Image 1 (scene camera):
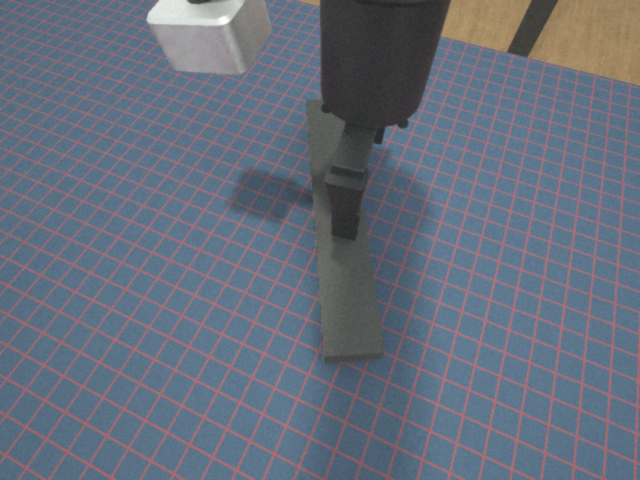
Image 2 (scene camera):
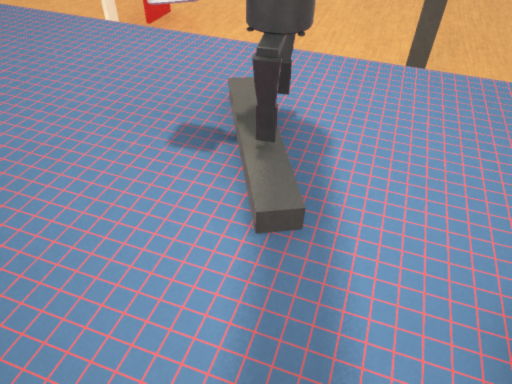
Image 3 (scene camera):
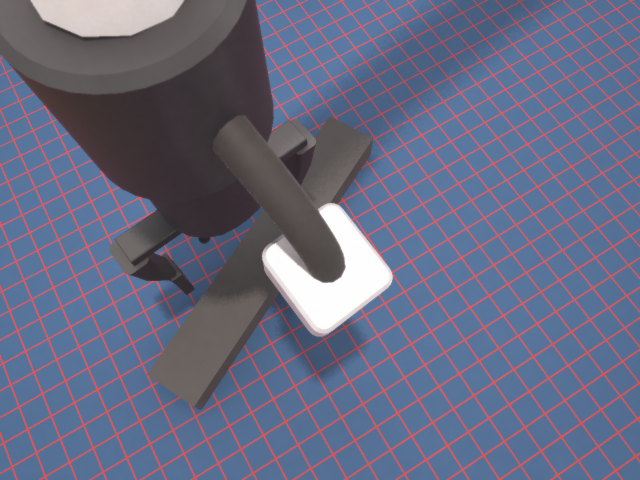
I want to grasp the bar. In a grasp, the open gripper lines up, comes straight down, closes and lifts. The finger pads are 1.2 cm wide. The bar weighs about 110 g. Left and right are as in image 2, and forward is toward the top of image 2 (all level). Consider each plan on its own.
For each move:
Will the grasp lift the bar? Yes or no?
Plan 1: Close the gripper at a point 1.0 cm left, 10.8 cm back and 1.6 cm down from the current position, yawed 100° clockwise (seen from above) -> No
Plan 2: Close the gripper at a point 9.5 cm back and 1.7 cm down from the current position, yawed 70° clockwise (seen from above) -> Yes
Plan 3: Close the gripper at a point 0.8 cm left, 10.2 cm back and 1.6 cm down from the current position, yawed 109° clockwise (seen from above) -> No
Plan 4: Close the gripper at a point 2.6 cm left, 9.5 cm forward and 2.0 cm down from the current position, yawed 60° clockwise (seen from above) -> No
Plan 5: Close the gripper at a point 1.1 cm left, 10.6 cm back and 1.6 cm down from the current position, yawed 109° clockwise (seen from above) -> No
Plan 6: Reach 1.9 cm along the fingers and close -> No
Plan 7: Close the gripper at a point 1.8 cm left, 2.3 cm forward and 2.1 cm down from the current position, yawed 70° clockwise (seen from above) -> Yes
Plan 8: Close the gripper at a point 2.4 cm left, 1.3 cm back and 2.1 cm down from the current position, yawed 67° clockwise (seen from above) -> Yes
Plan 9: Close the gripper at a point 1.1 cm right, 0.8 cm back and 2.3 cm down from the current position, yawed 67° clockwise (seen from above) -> No
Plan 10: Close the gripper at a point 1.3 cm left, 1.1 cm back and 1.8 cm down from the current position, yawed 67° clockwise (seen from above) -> Yes
